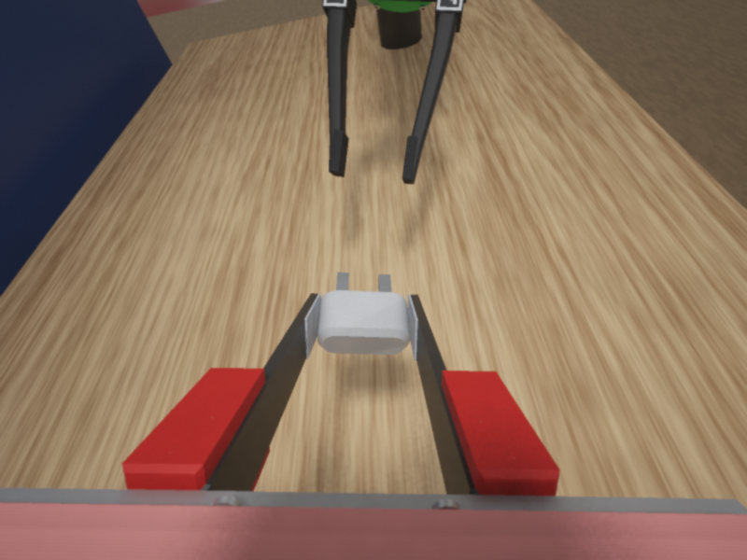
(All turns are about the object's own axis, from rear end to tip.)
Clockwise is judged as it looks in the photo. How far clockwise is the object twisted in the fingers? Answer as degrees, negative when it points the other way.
+5
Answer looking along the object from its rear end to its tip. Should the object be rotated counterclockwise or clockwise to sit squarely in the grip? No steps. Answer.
Counterclockwise
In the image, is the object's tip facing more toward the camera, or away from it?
Away
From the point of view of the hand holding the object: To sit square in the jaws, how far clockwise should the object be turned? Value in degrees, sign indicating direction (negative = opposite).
-5
